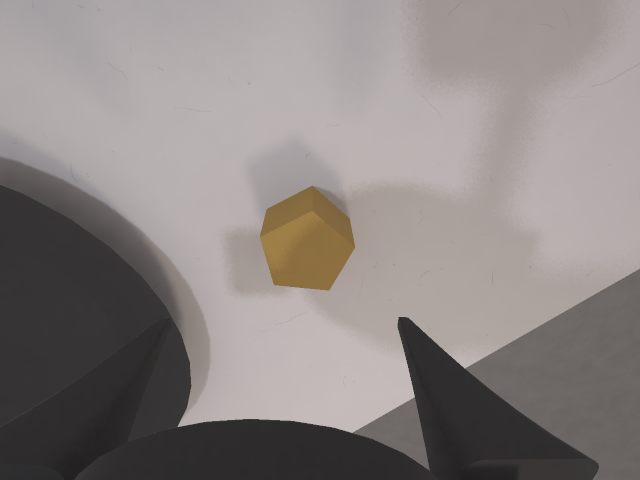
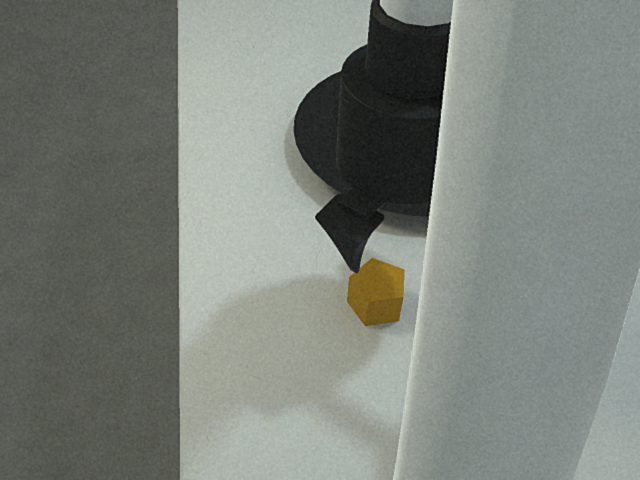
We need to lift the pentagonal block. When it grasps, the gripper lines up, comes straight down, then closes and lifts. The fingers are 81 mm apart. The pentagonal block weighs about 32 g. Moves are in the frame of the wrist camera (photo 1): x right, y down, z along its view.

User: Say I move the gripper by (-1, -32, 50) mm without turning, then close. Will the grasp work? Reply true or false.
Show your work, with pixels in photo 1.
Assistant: Open fingertips: (208, 235) and (374, 235)
Their height above the table: 12 mm
Way in: clear.
The fingers overlap it by 17 mm from their tips.
Width at the pads: 41 mm
Once gripped, the pads press on it about 20° from head-on.
Weight: about 32 g
Center of mass: (306, 239), 2 mm horizontally from the middle of where it's gripped
The pads can hold that.
Answer: true

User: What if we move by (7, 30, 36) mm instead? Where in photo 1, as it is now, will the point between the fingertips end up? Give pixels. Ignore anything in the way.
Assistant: (306, 371)
